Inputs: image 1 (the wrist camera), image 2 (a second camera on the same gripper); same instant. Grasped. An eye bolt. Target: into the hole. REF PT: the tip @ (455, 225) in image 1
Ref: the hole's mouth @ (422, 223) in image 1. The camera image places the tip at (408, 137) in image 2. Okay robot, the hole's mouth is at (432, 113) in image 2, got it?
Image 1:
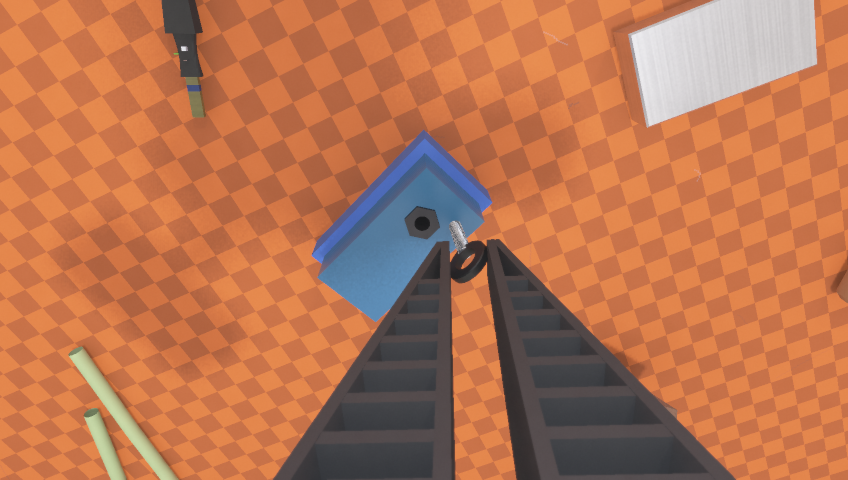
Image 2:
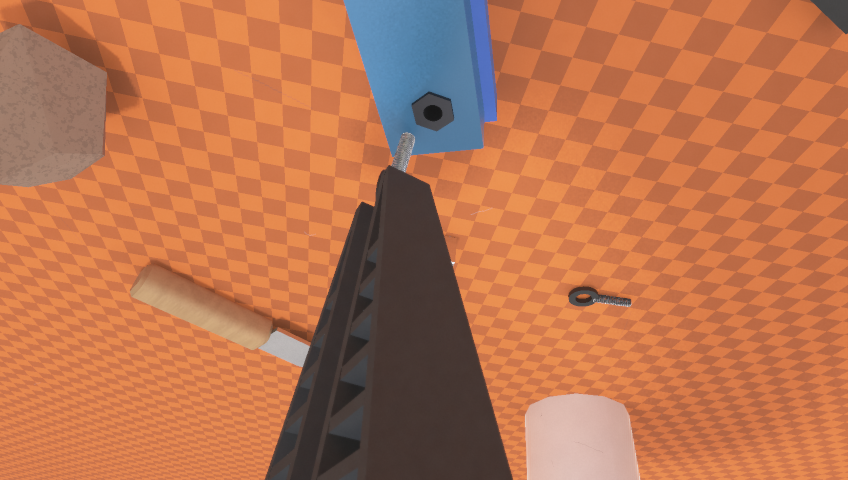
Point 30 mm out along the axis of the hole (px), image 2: (421, 197)
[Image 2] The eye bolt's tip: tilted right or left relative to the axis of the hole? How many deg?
Right, 5°
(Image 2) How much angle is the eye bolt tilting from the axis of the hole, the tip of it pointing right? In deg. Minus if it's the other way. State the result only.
5
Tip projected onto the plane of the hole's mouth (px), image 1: (454, 225)
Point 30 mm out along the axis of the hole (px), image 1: (424, 270)
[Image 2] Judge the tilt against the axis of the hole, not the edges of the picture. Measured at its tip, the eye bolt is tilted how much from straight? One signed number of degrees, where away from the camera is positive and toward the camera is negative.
-3°
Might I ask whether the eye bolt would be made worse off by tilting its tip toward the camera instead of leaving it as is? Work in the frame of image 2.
Yes
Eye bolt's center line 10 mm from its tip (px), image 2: (399, 163)
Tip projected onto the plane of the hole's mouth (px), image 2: (408, 137)
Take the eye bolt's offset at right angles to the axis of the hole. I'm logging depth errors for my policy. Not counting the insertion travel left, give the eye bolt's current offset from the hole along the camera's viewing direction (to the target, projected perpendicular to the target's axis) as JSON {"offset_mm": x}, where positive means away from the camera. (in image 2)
{"offset_mm": 8.7}
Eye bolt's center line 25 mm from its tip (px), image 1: (470, 268)
